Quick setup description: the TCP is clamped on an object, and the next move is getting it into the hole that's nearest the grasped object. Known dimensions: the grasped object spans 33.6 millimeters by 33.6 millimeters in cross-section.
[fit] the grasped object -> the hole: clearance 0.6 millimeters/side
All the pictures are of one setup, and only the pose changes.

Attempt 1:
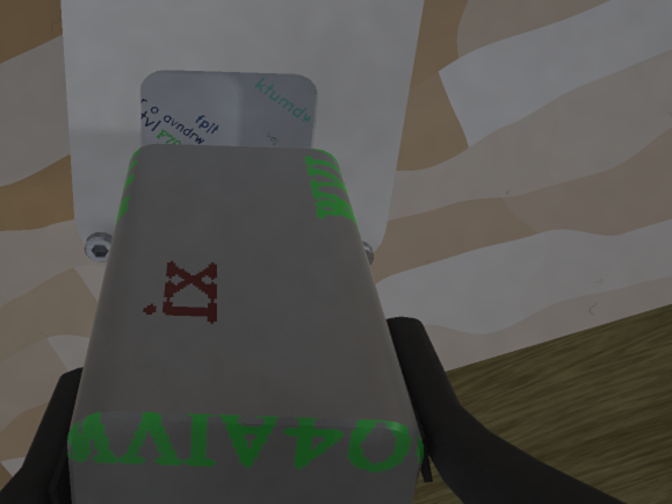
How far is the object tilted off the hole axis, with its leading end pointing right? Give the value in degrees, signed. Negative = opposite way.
0
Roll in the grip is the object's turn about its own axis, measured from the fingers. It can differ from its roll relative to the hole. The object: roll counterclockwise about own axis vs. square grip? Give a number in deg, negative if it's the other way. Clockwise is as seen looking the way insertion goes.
-14
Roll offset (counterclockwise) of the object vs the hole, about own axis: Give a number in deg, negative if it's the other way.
0
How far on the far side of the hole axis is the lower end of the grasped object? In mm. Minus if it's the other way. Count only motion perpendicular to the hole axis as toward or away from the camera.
-0.3
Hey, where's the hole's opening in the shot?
[226, 150]
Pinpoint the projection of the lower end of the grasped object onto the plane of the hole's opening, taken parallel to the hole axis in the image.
[229, 149]

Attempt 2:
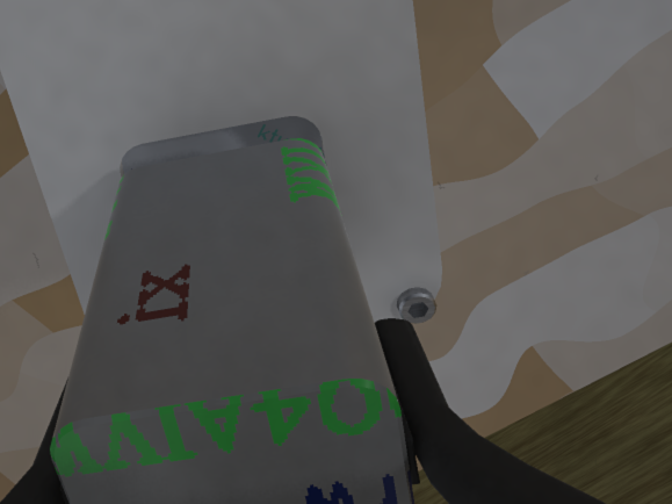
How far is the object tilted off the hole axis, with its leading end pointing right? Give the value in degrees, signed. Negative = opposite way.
0
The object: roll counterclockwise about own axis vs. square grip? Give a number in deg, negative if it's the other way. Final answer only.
0
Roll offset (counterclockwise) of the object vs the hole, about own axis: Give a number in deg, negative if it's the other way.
0
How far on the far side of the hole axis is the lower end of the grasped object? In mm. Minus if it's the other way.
0.0
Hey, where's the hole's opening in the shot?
[234, 218]
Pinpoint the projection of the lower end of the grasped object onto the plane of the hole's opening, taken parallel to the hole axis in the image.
[234, 218]

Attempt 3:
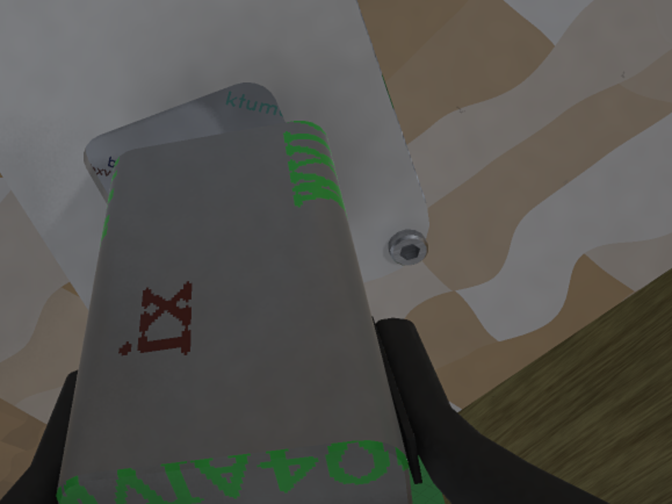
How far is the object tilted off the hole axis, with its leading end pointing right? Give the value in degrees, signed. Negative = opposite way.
0
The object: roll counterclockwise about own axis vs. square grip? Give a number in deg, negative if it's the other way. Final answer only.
0
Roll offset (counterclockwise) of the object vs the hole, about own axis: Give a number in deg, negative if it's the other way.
-11
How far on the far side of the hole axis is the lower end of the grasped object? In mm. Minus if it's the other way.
-1.1
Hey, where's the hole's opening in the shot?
[206, 191]
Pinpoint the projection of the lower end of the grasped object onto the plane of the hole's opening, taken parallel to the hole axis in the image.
[233, 186]

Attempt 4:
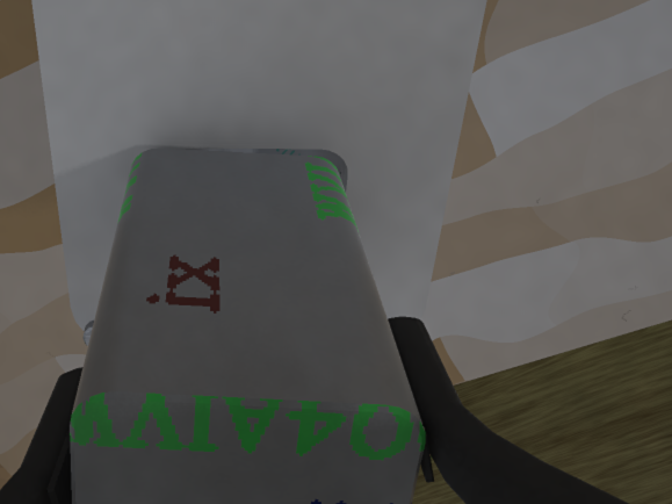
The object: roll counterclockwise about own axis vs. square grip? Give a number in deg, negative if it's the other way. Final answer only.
-15
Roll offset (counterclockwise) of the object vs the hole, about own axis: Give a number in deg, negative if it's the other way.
-3
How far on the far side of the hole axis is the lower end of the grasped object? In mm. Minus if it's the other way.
-2.5
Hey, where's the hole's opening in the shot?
[241, 232]
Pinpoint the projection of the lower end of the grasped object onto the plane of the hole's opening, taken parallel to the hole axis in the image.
[229, 221]

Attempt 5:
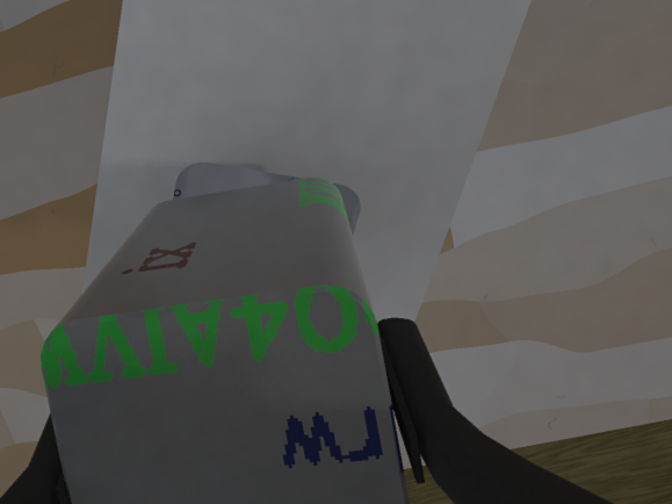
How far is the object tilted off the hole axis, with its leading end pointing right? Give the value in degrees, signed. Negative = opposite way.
5
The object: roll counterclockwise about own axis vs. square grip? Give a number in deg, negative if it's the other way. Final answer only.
0
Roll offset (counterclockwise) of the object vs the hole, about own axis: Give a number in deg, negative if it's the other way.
22
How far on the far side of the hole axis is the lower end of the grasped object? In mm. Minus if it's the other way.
-4.4
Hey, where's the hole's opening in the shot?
[255, 252]
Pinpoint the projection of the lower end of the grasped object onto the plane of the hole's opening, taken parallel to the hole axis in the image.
[251, 233]

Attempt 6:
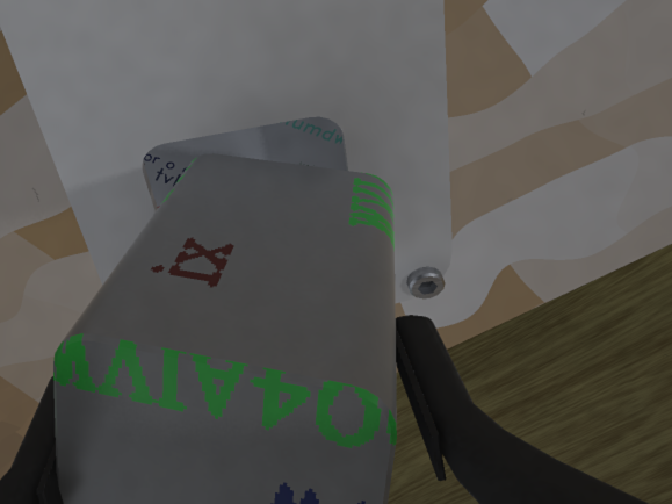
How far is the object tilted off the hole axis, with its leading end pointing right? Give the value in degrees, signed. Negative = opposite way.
13
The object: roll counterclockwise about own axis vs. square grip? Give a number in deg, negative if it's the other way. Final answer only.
-14
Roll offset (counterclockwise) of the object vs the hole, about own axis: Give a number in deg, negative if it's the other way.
-12
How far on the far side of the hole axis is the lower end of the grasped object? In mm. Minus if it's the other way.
1.5
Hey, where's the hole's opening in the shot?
[254, 209]
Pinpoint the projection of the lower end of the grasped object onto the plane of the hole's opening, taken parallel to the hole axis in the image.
[275, 213]
